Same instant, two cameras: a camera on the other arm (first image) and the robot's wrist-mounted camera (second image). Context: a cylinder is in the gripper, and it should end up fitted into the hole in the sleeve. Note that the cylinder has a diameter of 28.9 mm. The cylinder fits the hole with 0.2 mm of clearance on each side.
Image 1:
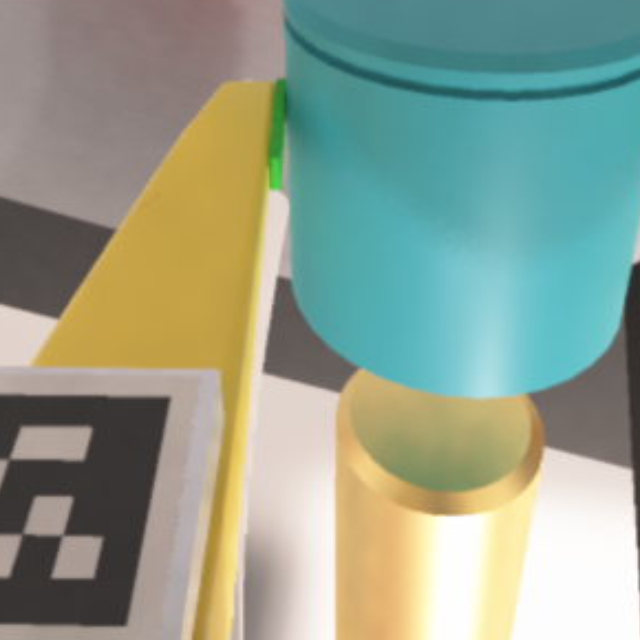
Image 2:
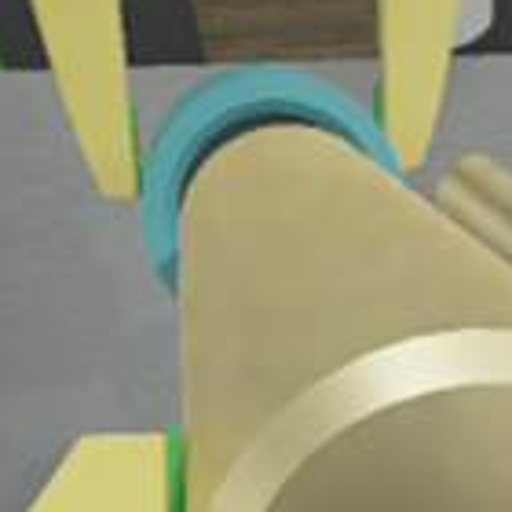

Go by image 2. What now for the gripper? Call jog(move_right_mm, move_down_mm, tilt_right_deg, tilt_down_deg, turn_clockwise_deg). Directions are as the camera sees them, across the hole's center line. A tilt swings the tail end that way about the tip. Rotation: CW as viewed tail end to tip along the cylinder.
jog(0.3, 0.4, 0, 0, 0)
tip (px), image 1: [439, 412]
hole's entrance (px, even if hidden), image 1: [451, 270]
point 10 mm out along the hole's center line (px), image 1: [446, 330]
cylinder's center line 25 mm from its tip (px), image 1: [429, 528]
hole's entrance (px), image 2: [272, 209]
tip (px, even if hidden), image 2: [284, 232]
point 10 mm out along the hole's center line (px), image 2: [277, 219]
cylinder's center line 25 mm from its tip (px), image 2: [300, 265]
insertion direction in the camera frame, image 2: [0.02, -0.28, 0.96]
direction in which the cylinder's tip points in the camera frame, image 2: [0.02, -0.28, 0.96]
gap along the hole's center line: 24.6 mm
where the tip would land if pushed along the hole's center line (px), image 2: [270, 207]
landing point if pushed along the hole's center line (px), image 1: [450, 272]
